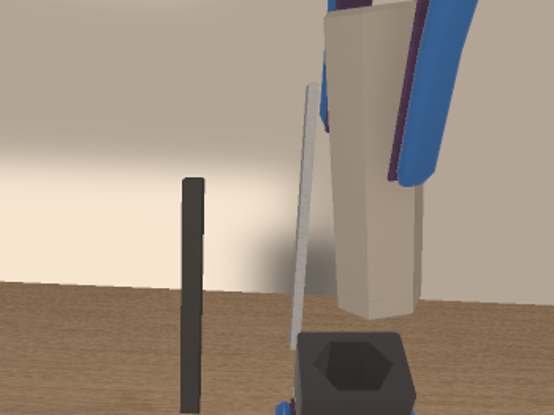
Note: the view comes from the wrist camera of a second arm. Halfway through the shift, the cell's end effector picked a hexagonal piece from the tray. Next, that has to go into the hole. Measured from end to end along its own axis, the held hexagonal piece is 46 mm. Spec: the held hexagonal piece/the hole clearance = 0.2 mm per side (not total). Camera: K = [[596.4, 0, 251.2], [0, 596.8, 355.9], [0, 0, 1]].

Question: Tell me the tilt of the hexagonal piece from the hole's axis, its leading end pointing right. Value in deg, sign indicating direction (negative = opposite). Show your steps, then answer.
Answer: Leading end at (379, 304)
30 mm back along its center line: (377, 125)
If it were straight, that would be at (411, 139)
The difference has a component of 36.1 px left
At about 6.91 px/mm, that's 36.1 / 6.91 = 5.2 mm
Its tail end leans asin(5.2 / 30) = 10° that way, so its leading end points right
Final answer: 10
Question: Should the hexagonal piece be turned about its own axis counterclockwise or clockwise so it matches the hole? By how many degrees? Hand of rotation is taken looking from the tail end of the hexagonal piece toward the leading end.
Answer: Clockwise, 7°
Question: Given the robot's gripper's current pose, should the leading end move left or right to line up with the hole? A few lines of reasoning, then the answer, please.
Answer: Leading end at (379, 304), hole at (353, 364)
Gap along the axis ≈ 14.9 mm
Pushed straight in, it lands at (368, 364)
Its miss has a component of 14.6 px right
Scale that way ≈ 5.24 px/mm
Offset = 14.6 / 5.24 = 2.8 mm
Final answer: Left
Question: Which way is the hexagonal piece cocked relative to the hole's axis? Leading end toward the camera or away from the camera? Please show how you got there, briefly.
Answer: If it were straight, the hexagonal piece would be seen about 52° from end-on
It's seen about 65° from end-on
Its tail end leans 65 - 52 = 13° away from the camera, so its leading end points toward the camera
Final answer: Toward
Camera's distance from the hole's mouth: 11.8 cm
